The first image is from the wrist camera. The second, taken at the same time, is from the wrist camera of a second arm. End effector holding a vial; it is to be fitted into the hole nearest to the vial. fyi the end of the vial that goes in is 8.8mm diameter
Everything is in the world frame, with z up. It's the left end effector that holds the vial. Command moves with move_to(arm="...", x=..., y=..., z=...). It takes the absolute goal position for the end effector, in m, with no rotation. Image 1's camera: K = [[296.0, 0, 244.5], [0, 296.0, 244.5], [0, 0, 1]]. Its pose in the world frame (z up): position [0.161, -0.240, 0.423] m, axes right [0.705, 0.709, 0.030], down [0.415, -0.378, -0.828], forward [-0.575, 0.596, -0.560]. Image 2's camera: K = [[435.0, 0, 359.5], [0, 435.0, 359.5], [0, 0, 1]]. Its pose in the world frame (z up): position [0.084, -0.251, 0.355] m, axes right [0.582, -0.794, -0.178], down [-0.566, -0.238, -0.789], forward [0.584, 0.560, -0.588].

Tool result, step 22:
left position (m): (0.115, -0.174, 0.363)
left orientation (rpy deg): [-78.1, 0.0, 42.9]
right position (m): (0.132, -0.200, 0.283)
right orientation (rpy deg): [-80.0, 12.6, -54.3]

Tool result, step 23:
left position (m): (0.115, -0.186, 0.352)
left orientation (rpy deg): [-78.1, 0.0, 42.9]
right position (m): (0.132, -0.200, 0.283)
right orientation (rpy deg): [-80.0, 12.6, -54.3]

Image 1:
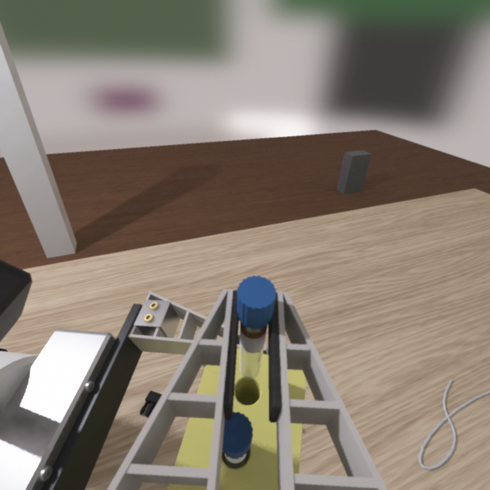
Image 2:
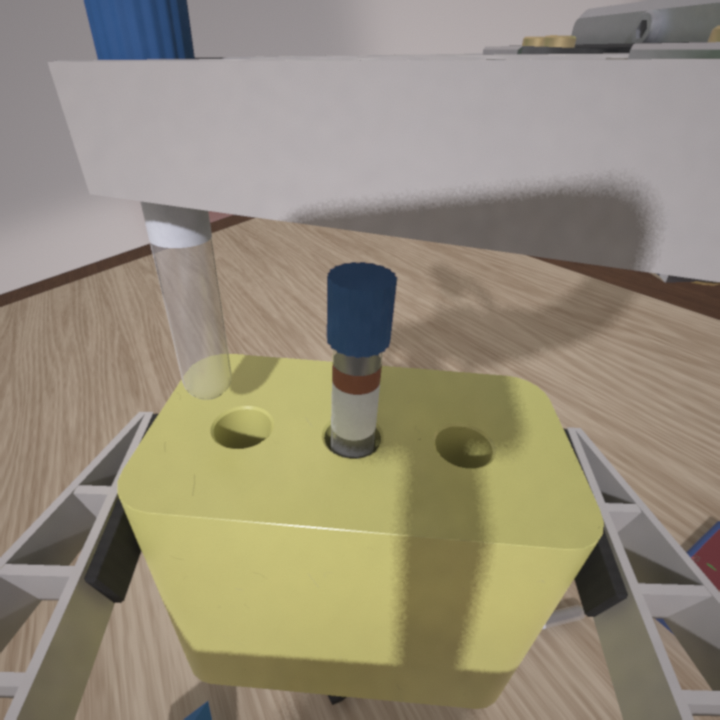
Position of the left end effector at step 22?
(0.115, -0.174, 0.363)
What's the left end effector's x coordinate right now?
0.115
